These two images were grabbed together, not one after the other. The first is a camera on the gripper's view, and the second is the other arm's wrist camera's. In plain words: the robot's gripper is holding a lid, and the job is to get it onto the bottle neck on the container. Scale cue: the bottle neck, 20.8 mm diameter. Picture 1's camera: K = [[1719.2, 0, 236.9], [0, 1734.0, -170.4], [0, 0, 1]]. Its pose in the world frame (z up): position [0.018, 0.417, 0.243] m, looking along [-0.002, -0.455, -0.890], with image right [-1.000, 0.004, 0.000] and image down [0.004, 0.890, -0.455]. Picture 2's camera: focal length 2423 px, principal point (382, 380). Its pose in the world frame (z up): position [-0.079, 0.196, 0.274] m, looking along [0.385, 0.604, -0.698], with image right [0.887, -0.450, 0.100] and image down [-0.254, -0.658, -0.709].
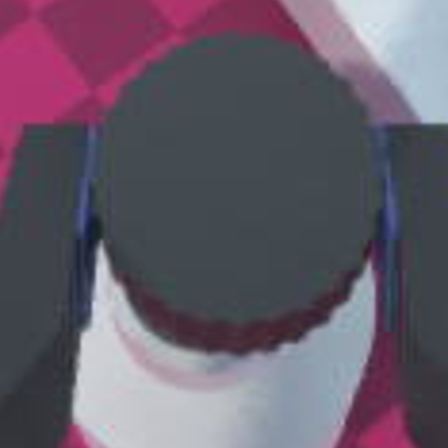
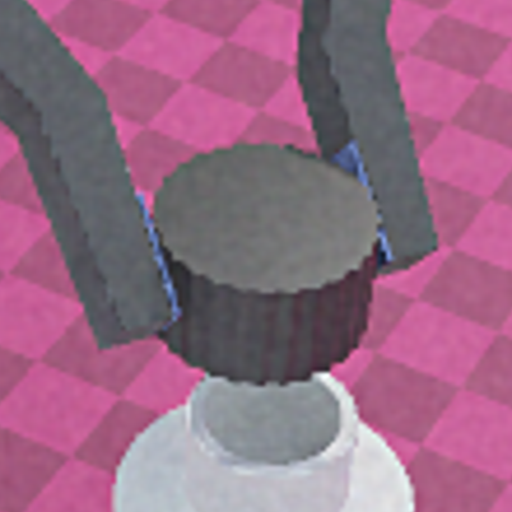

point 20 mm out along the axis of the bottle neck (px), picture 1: (200, 216)

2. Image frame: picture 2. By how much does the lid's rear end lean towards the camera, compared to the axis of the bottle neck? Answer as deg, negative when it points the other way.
0
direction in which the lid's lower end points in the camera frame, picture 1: [0.00, 0.46, 0.89]

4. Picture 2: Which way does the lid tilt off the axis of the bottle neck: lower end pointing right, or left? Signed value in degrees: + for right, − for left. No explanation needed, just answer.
0
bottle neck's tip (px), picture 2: (272, 413)
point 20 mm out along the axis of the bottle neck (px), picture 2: (284, 291)
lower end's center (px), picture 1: (237, 215)
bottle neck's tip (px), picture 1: (204, 267)
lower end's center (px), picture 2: (258, 307)

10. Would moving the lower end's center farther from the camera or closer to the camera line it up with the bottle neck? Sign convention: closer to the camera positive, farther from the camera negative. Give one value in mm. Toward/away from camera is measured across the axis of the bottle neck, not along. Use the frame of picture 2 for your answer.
-2.0
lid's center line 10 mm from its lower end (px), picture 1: (237, 185)
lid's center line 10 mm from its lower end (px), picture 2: (264, 242)

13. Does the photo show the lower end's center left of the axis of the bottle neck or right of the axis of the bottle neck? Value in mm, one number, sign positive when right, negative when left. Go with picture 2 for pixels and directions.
-2.8

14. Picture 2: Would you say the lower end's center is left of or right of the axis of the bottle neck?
left
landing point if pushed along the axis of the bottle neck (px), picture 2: (248, 423)
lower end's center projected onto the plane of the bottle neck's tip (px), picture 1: (237, 263)

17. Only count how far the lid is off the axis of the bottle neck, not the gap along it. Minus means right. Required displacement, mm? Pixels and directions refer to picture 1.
3.4 mm
